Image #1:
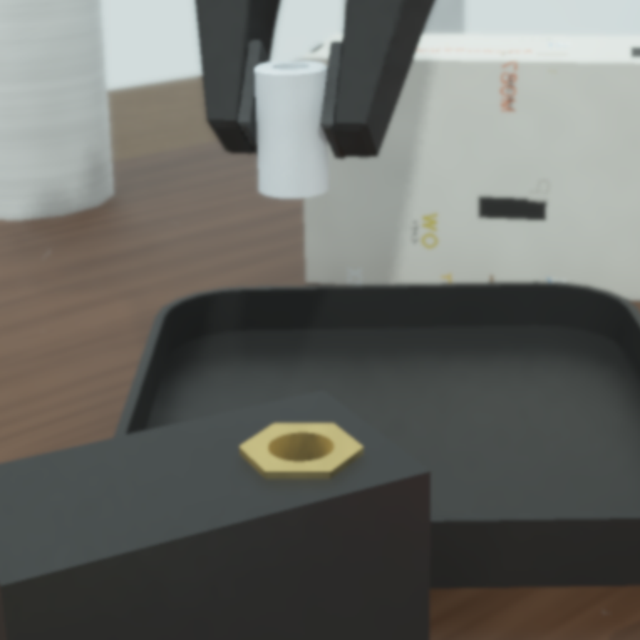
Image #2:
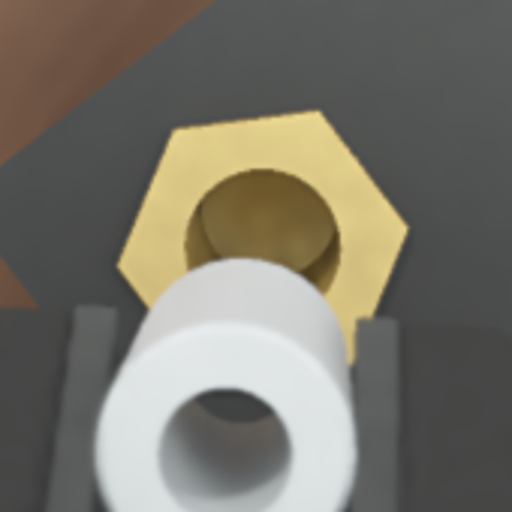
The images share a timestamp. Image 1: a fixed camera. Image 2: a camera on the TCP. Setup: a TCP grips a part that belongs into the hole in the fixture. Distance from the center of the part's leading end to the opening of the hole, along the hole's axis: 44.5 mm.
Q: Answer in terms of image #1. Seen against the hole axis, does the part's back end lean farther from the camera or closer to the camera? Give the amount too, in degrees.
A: 0 deg
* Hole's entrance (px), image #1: [301, 446]
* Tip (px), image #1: [293, 189]
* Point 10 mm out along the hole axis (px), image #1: [299, 391]
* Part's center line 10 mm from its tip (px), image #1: [292, 126]
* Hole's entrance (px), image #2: [262, 247]
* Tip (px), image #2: [241, 367]
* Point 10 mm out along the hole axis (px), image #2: [258, 267]
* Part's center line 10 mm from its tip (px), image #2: [233, 408]
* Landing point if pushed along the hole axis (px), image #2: [263, 247]
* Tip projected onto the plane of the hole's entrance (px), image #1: [300, 446]
